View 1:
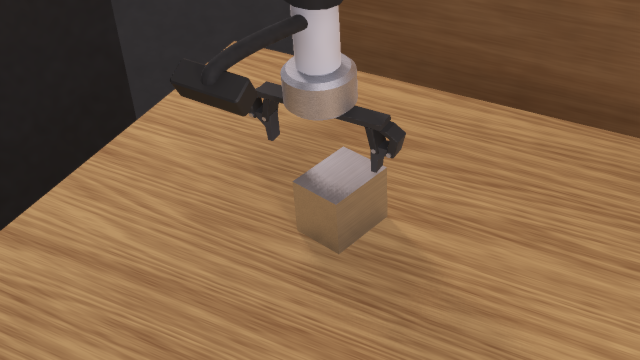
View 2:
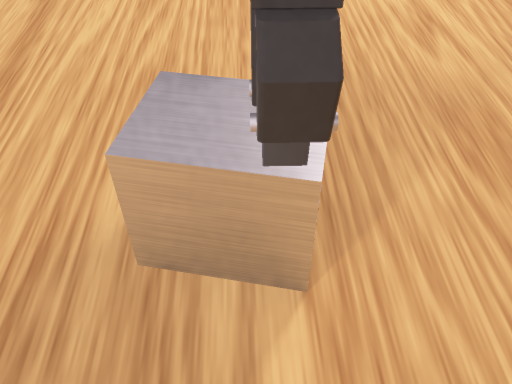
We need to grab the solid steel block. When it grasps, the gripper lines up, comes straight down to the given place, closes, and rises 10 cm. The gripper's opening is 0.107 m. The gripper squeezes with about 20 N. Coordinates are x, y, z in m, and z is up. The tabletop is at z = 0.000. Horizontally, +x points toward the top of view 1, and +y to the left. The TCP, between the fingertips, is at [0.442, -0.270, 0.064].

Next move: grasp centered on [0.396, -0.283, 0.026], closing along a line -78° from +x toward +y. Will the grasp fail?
Yes.
